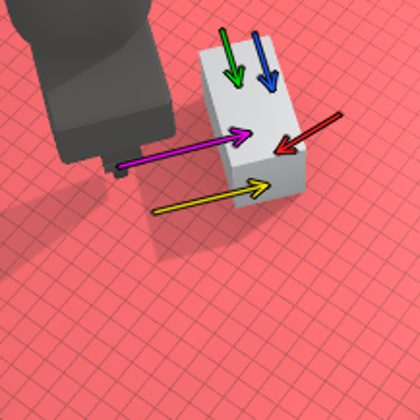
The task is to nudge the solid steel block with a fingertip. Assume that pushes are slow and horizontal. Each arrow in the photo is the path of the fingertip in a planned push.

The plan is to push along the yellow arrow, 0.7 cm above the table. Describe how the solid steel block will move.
It slides, and turns counterclockwise by about 30° (seen from above).
